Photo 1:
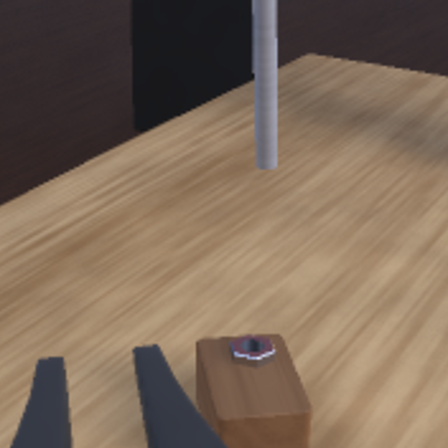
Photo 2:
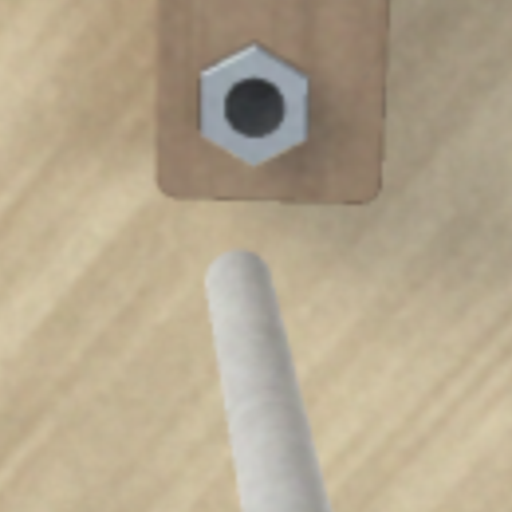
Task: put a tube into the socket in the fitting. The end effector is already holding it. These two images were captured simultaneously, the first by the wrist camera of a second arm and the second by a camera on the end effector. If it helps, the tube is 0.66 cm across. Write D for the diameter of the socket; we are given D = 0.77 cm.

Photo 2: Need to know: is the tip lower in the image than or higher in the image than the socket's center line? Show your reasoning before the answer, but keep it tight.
Tip at (238, 281), socket at (254, 107)
Gap along the axis ≈ 60.2 mm
Pushed straight in, it lands at (229, 126)
Its miss has a component of 17.9 px toward the bottom of the picture
Scale that way ≈ 7.92 px/mm
Offset = 17.9 / 7.92 = 2.3 mm
Answer: Lower

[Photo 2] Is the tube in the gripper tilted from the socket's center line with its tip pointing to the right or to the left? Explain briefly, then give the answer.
Tip at (238, 281)
50 mm back along its center line: (279, 476)
If it were straight, that would be at (251, 487)
The difference has a component of 28.8 px to the right
At about 12.86 px/mm, that's 28.8 / 12.86 = 2.2 mm
Its back end leans asin(2.2 / 50) = 3° that way, so its tip points to the left
Answer: Left

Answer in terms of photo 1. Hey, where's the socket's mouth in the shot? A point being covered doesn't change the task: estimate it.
(252, 345)

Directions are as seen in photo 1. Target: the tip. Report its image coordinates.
(266, 165)

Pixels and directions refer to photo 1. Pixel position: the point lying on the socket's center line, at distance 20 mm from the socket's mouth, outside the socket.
(254, 290)

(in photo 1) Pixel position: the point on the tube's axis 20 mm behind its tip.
(266, 101)

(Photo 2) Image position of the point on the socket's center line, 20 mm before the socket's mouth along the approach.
(259, 150)

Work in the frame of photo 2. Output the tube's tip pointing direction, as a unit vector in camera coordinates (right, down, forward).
[-0.19, -0.41, 0.89]

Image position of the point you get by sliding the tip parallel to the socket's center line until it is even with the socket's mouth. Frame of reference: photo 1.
(260, 341)

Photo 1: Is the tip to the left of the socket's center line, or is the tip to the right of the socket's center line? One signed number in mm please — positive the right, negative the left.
+2.5

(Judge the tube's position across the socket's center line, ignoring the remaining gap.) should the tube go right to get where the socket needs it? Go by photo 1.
no
